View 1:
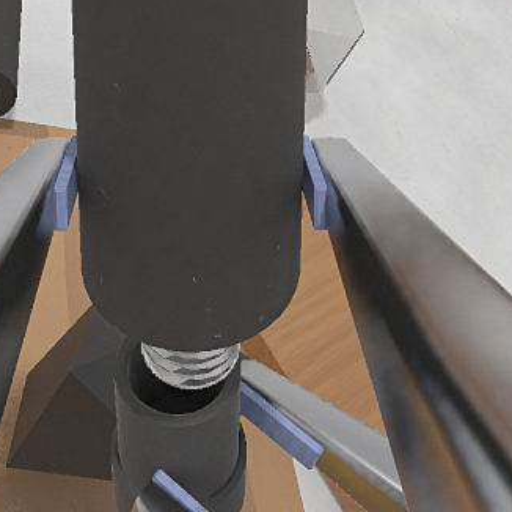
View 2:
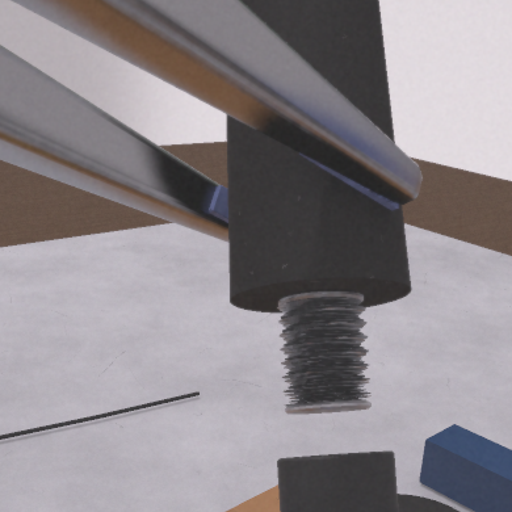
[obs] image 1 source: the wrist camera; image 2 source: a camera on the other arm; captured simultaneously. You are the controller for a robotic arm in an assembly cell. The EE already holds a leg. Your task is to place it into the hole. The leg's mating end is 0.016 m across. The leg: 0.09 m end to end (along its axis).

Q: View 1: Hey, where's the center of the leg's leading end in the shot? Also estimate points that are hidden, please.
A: [191, 346]
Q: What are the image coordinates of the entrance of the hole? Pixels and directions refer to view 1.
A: [177, 365]
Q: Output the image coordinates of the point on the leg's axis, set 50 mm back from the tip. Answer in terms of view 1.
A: [189, 99]
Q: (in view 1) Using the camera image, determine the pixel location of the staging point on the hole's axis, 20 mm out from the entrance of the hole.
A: [176, 281]
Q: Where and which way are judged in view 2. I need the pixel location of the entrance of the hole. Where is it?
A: [335, 454]
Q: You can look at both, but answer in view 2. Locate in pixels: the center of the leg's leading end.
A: [328, 411]
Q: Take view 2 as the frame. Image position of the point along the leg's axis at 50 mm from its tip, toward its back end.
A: [310, 137]
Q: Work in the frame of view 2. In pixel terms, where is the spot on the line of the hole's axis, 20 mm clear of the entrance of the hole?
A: [328, 345]
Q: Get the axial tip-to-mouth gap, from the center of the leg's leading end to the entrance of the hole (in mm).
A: 7.8 mm
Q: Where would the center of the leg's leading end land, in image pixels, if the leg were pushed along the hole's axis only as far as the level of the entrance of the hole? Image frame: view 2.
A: [331, 455]
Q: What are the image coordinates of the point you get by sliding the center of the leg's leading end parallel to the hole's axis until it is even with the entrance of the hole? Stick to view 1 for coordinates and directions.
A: [191, 378]
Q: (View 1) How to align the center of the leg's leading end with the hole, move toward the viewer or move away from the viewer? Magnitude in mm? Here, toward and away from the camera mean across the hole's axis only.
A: Away, 2.5 mm
